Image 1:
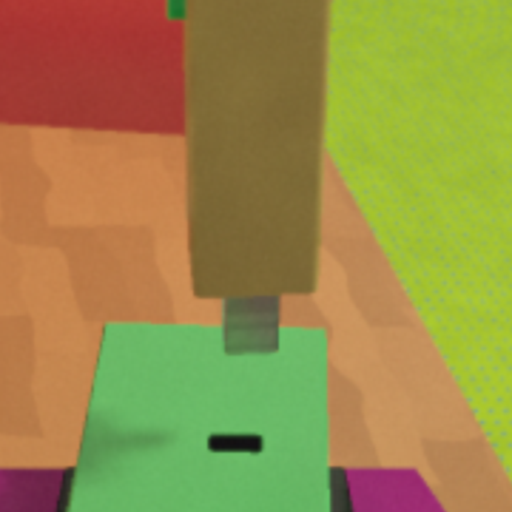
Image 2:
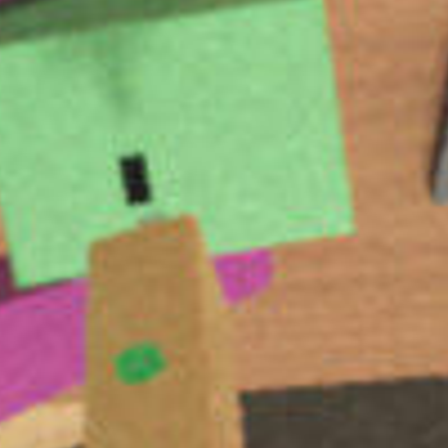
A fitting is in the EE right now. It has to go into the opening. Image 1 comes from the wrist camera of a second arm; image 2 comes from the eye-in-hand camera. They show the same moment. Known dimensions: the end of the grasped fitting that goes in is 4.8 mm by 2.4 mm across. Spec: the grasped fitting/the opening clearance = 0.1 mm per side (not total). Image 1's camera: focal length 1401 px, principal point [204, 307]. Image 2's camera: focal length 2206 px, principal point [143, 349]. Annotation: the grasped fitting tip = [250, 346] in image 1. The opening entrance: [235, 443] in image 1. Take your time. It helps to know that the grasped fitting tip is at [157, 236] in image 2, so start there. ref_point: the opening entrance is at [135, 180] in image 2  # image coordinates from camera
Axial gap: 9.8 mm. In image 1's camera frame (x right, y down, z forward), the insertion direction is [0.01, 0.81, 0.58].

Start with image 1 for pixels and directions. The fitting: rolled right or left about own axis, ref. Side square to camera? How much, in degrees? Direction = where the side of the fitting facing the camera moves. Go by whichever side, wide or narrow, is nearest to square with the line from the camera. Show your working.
Across its leading end, its midline runs from [223, 348] to [277, 345]
Square to the camera, that would run from [223, 346] to [277, 347]
So it's rolled about 6° right
So: 6° right
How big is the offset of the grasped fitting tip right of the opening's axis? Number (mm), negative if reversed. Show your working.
Leading end at [250, 346], opening at [235, 443]
Gap along the axis ≈ 9.8 mm
Pushed straight in, it lands at [249, 432]
Its miss has a component of 13.7 px right
Scale that way ≈ 10.95 px/mm
Offset = 13.7 / 10.95 = 1.3 mm
So: 1.3
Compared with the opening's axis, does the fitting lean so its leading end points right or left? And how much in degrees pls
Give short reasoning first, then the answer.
Leading end at [250, 346]
30 mm back along its center line: [254, 28]
If it were straight, that would be at [254, 28]
The difference has a component of 0.0 px left
At about 13.3 px/mm, that's 0.0 / 13.3 = 0.0 mm
Its back end leans asin(0.0 / 30) = 0° that way
So: 0°
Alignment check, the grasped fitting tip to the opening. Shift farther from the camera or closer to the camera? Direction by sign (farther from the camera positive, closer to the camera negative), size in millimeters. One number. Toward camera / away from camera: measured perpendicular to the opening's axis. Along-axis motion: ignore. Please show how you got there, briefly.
Image 1: leading end at [250, 346], opening at [235, 443]
Image 2: leading end at [157, 236], opening at [135, 180]
Let g be the gap along the axis, d the offset away from image 1's camera, and s the offset to the right in image 1
s ≈ 1.2 mm
In image 1 it looks 8.4 mm out along the axis: 0.75 g + 0.66 d = 8.4
In image 2 it looks 1.8 mm across the axis (right is positive): 0.98 d + 0.19 s = 1.8
Solving: g = 9.8 mm, d = 1.6 mm
So: -1.6
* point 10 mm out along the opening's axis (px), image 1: [236, 355]
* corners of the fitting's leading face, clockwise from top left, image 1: [222, 340], [276, 337], [279, 353], [224, 356]
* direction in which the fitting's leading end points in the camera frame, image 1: [0.01, 0.81, 0.58]
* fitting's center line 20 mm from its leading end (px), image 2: [161, 348]
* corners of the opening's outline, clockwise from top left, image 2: [116, 156], [145, 151], [154, 203], [126, 208]
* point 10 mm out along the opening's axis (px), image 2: [136, 227]
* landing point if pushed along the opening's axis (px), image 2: [155, 189]
